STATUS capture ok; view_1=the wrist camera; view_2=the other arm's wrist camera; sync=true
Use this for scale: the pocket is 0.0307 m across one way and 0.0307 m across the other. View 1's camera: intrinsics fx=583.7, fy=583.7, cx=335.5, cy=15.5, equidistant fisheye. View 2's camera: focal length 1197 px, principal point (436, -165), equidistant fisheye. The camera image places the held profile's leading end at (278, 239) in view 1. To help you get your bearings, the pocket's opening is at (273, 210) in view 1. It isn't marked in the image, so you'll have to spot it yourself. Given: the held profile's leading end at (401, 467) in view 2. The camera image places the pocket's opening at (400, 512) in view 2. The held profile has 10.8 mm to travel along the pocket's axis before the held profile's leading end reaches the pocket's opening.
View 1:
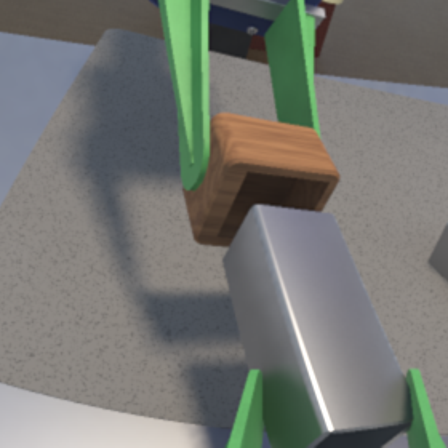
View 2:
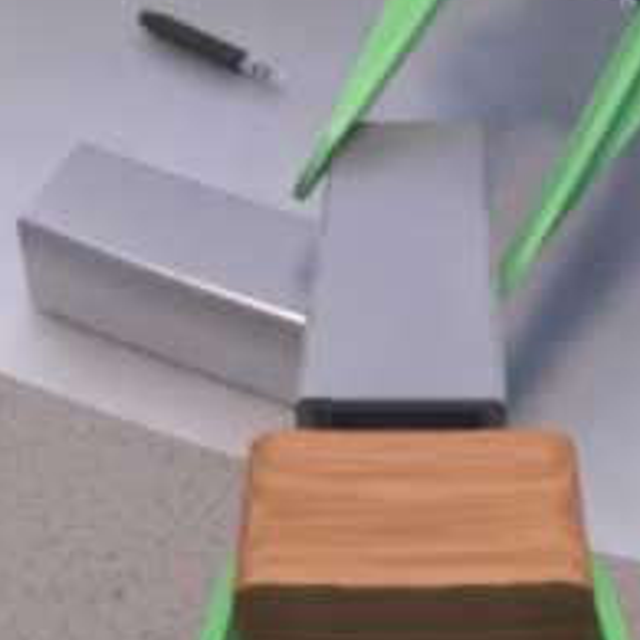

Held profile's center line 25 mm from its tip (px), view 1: (298, 300)
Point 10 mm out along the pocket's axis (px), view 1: (281, 231)
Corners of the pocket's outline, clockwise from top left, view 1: (247, 171), (330, 182), (295, 243), (216, 236)
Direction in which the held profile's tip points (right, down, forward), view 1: [-0.30, -0.49, 0.82]
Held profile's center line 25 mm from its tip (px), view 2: (405, 355)
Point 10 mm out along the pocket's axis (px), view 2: (400, 458)
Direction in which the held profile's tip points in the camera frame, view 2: [0.00, 0.32, -0.95]
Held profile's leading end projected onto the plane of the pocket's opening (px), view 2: (401, 524)
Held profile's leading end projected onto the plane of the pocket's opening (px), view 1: (269, 216)
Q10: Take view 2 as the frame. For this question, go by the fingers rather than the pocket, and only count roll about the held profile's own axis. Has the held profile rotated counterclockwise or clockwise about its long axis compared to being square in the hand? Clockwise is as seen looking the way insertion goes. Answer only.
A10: Clockwise
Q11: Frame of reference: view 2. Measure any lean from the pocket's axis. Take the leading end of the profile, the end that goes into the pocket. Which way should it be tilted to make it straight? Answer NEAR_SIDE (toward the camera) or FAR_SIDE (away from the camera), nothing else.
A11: FAR_SIDE
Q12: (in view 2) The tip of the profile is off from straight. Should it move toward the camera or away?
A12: away
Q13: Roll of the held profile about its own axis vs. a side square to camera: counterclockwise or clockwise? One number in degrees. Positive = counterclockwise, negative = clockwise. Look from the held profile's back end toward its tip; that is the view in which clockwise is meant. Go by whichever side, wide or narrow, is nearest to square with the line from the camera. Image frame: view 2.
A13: -2
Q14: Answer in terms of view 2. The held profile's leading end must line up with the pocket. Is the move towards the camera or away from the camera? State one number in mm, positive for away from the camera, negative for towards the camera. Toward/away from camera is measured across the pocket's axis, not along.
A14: -3
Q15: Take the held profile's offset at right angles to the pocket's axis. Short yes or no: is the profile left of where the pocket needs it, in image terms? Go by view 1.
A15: Yes
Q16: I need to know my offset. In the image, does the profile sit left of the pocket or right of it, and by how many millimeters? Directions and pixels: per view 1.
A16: Left of it, 2 mm
